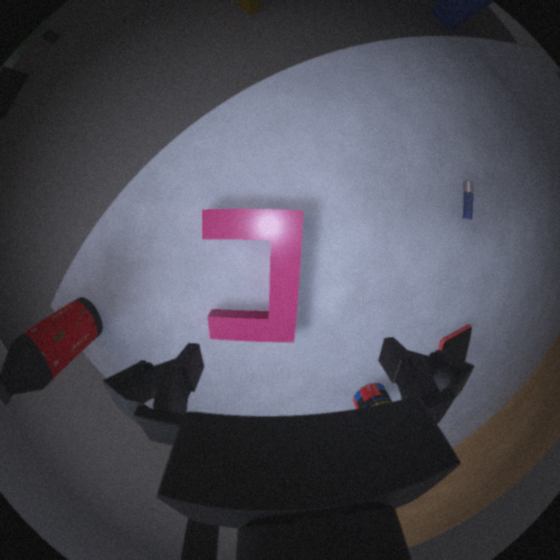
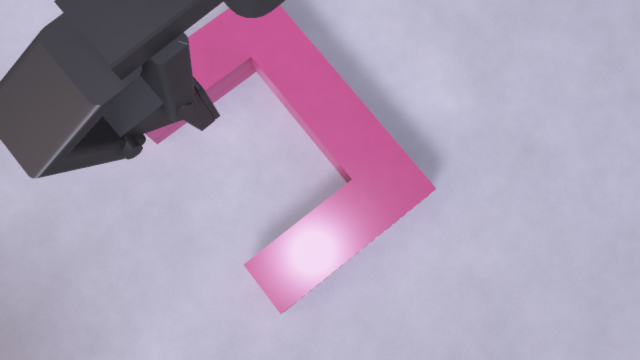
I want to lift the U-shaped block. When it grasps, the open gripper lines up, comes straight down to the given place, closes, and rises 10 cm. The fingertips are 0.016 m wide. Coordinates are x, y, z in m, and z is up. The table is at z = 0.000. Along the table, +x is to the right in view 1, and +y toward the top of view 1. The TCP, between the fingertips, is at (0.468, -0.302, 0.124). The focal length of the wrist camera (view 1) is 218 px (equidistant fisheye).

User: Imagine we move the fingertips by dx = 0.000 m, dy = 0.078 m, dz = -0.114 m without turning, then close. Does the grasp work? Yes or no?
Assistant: No
